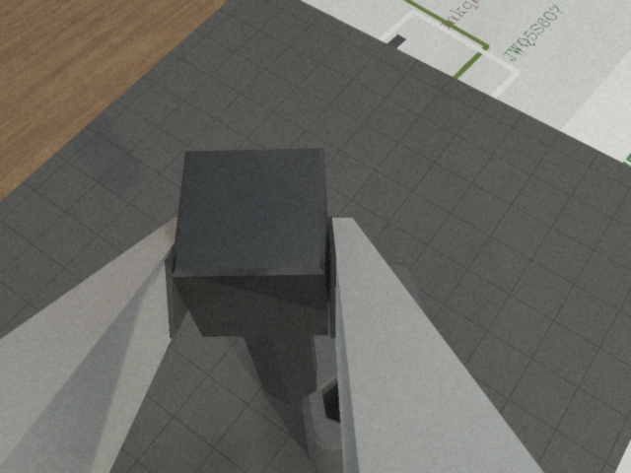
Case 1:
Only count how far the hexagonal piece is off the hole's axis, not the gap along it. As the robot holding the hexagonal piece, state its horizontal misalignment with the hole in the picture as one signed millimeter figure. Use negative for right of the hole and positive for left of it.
+20.7 mm

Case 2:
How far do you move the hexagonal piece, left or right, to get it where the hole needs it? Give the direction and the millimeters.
20.7 mm right

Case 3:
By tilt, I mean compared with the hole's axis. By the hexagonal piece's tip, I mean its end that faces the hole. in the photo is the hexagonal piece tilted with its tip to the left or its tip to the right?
right

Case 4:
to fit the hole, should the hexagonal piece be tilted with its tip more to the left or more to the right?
left

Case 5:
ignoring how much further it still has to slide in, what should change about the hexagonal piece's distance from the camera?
make it closer

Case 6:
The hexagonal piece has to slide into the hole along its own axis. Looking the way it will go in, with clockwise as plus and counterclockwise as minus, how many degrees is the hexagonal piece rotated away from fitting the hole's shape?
+9°

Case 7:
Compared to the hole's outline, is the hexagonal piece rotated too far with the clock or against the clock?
with

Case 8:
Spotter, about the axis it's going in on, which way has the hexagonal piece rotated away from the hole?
Clockwise
